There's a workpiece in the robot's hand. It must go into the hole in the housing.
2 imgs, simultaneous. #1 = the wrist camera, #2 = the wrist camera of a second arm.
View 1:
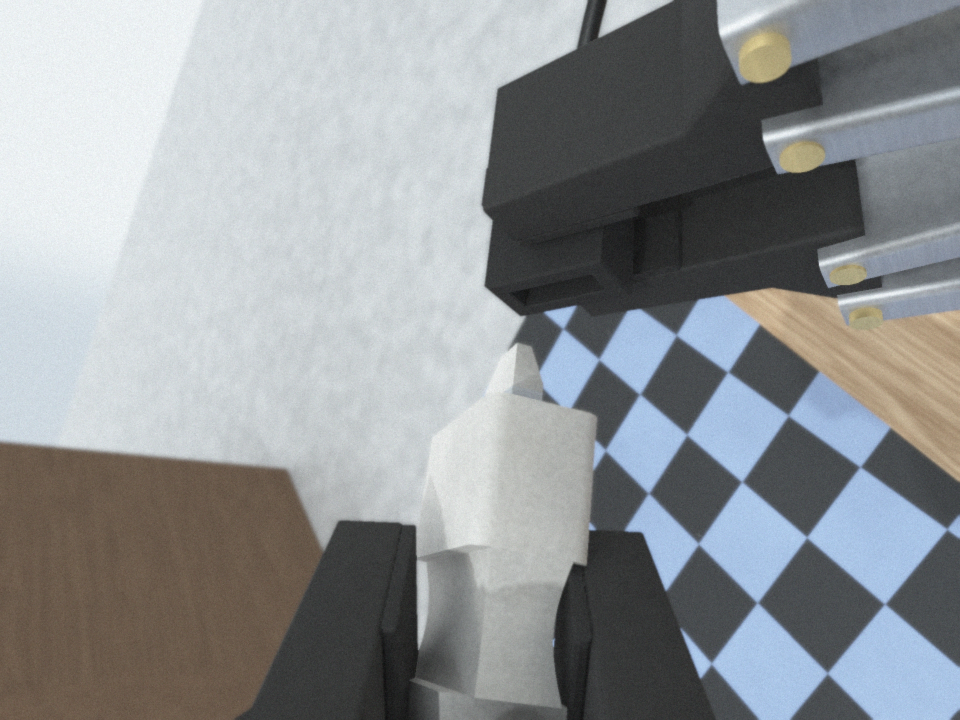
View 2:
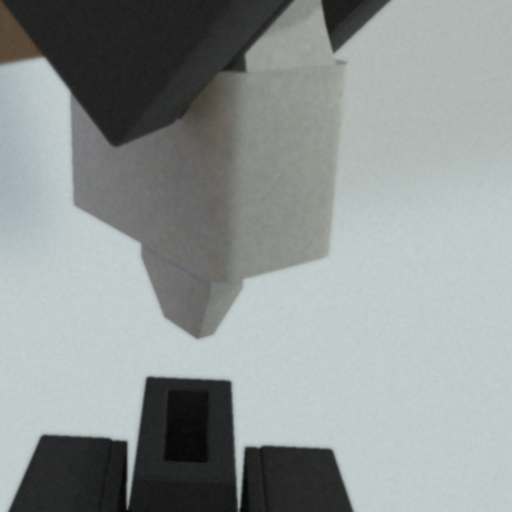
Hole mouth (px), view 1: (556,292)
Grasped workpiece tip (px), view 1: (515,352)
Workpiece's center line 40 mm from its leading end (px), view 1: (482,633)
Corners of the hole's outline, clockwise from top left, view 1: (509,293), (591,275), (605,290), (525,307)
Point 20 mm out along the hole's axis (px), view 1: (546,417)
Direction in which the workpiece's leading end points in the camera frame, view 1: [0.13, -0.92, 0.37]
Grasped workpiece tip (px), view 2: (188,325)
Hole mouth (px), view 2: (186,422)
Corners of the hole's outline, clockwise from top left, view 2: (168,388), (208,390), (208,461), (162,459)
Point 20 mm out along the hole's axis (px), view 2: (193,258)
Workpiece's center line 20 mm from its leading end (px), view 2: (193,156)
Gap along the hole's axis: 8.8 mm
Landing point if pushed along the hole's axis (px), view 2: (185,390)
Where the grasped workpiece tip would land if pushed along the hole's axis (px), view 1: (521,300)
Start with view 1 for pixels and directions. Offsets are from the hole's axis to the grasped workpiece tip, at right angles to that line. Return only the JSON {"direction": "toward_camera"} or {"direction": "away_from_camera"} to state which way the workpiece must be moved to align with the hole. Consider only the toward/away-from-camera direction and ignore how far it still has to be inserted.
{"direction": "toward_camera"}
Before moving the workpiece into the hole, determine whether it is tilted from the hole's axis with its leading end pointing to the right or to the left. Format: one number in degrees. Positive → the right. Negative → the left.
1
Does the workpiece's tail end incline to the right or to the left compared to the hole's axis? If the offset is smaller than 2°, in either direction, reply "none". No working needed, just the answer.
none
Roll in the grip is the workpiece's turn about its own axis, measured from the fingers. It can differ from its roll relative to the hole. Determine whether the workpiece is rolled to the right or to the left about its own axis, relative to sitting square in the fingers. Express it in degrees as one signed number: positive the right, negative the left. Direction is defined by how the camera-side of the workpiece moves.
20
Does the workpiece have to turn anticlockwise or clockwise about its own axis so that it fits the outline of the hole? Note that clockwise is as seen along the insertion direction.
Clockwise
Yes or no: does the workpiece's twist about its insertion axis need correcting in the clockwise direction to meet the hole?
Yes
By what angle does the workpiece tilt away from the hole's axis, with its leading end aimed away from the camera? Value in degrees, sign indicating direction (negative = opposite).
-1
